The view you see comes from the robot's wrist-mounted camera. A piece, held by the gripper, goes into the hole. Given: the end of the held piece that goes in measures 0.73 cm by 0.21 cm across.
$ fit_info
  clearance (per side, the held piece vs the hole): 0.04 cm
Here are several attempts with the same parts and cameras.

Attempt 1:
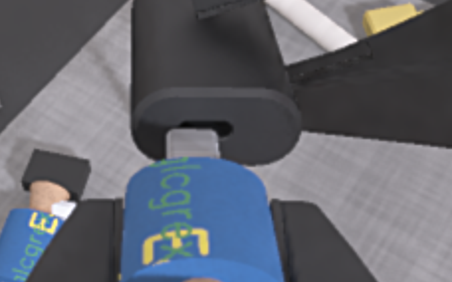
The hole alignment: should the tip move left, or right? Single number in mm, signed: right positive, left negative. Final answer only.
2
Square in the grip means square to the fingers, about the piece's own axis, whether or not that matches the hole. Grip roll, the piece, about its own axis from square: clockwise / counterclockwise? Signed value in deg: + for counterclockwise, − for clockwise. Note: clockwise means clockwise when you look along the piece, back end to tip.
0.0
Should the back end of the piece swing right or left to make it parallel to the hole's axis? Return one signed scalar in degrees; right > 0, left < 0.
1.1
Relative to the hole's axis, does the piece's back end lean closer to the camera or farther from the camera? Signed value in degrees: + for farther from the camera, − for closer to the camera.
-2.0
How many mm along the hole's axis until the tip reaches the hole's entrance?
2 mm

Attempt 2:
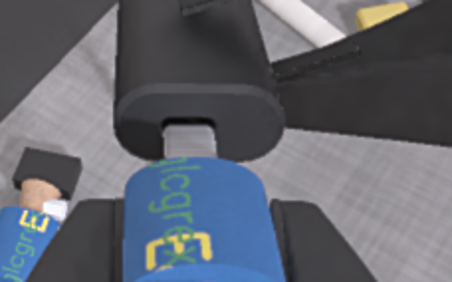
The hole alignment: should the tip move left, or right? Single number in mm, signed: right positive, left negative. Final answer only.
0
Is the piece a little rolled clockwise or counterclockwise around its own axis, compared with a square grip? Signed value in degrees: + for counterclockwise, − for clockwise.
0.0
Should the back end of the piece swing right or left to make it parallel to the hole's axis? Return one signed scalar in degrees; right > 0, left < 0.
0.0
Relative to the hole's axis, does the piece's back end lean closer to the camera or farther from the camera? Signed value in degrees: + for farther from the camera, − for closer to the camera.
0.0
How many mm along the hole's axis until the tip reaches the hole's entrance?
1 mm

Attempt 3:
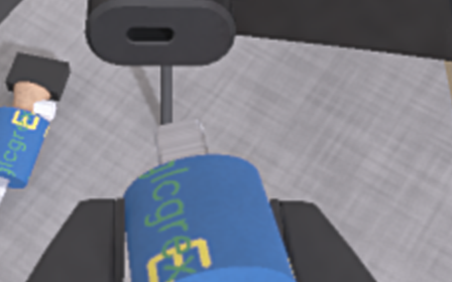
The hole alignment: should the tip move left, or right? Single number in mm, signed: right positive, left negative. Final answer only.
-4
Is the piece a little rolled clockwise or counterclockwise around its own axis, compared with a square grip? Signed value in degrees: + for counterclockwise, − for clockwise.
13.0
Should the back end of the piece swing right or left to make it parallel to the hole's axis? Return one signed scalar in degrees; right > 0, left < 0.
-4.7
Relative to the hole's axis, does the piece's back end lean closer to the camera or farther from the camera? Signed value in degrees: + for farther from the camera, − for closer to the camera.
-3.5
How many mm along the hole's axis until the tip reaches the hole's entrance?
26 mm

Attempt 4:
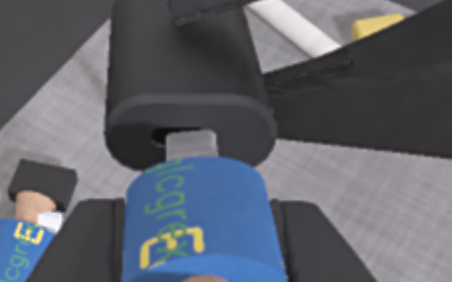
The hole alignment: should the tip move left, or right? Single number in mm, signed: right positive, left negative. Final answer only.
-2
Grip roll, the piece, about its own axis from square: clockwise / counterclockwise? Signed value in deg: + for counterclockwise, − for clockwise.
7.7
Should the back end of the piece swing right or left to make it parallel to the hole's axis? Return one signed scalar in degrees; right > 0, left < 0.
0.5
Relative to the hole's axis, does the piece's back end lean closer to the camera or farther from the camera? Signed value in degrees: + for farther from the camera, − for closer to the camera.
-2.2
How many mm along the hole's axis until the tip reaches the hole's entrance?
0 mm

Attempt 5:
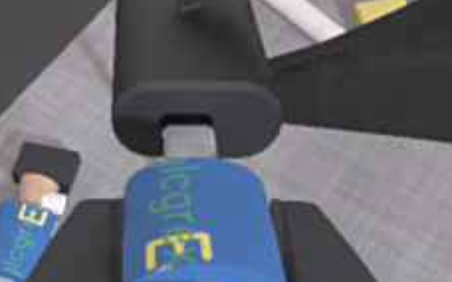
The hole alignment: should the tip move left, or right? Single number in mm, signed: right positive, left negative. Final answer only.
0
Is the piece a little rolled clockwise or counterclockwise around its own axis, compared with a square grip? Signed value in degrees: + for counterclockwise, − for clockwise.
0.0
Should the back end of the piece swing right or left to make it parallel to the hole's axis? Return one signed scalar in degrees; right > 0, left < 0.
0.1
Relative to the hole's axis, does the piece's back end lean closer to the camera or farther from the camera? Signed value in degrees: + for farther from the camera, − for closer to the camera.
-0.5
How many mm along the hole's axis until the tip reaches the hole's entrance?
2 mm

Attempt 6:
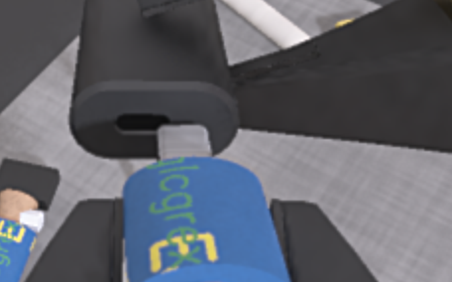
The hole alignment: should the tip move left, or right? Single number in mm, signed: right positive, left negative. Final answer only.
-6
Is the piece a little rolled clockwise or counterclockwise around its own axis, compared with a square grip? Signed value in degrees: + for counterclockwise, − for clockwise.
0.0
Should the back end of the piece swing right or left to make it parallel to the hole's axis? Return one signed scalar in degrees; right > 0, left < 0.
-2.4
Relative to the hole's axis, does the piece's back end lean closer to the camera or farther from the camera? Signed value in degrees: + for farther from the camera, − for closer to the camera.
1.8
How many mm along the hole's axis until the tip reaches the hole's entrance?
3 mm

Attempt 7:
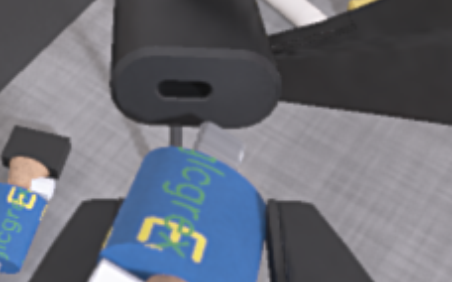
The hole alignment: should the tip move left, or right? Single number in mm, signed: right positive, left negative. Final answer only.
-5
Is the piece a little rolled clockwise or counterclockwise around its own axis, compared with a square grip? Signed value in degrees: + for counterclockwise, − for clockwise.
-26.7
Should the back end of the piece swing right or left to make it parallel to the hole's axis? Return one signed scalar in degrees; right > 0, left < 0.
13.3
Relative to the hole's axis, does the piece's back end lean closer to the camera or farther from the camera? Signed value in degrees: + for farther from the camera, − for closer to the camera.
-3.3
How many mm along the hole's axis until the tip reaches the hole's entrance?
5 mm

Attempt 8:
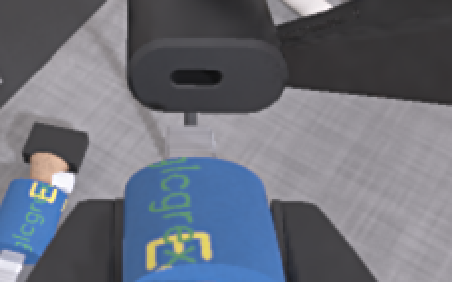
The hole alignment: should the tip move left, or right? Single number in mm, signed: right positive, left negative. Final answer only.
2
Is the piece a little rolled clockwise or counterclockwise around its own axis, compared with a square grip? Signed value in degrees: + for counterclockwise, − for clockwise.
0.0
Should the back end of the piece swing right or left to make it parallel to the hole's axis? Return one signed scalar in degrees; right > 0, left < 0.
0.0
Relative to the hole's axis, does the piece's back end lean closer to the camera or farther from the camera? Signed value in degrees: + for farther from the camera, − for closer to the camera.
0.0
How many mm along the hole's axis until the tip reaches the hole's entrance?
12 mm
